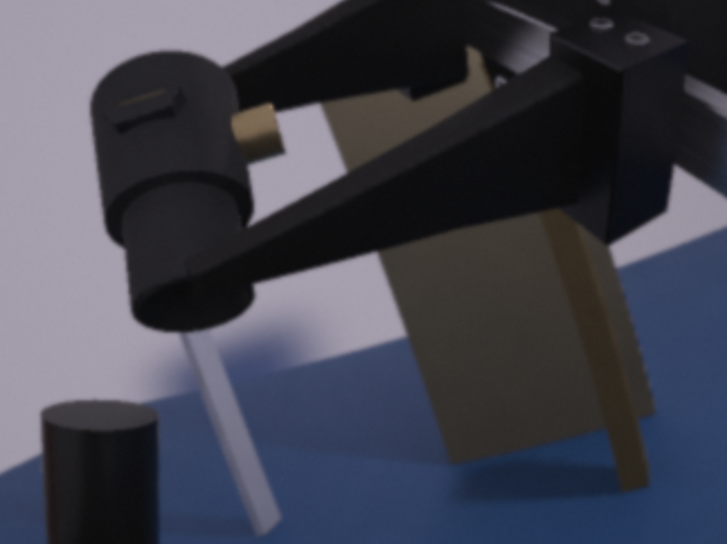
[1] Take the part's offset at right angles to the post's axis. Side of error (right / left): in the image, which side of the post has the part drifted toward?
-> Right

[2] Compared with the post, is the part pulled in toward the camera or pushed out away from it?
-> Pushed out

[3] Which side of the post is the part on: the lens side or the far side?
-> the far side

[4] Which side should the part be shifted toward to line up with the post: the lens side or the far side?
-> the lens side

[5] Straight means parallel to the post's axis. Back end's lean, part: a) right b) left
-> b

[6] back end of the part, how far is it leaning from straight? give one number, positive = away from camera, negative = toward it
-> +34°

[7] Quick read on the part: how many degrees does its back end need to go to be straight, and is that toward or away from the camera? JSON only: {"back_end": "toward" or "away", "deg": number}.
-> {"back_end": "toward", "deg": 34}

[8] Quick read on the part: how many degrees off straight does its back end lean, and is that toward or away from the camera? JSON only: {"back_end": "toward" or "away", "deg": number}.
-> {"back_end": "away", "deg": 34}
